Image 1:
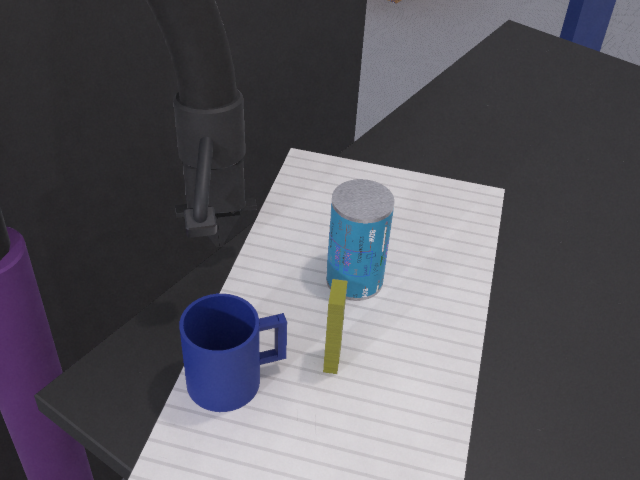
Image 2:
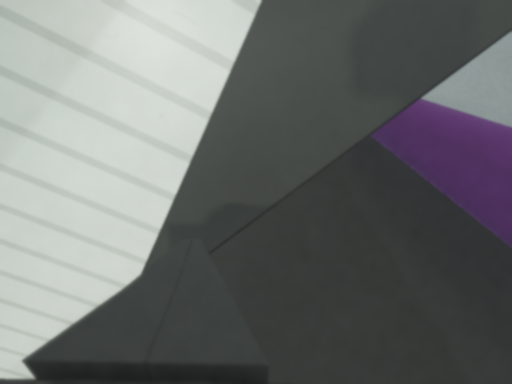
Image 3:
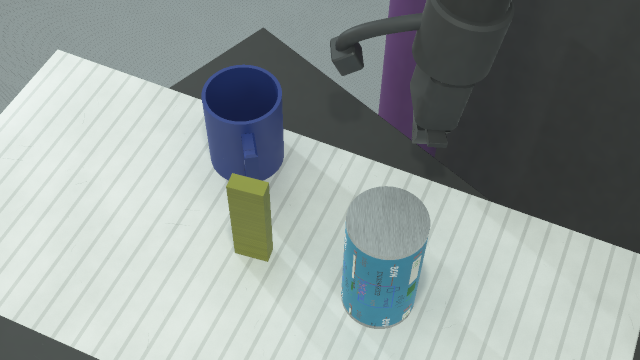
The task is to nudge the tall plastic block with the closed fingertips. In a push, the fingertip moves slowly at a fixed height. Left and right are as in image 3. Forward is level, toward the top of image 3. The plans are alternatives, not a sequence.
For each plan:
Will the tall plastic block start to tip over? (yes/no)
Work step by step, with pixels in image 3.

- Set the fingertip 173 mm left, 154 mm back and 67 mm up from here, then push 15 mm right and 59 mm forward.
Center of mass: [250, 219]
Path: [225, 238] to [247, 179]
The push is 99 mm up, and the edge of the base is 7 mm past the center of mass.
Tipping takes table friction over about 0.1, and most tables have more.
Answer: yes

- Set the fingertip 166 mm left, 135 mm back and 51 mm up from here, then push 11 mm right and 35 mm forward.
Center of mass: [250, 219]
Path: [236, 228] to [251, 194]
The push is 83 mm up, and the edge of the base is 7 mm past the center of mass.
Tipping takes table friction over about 0.1, and most tables have more.
Answer: yes
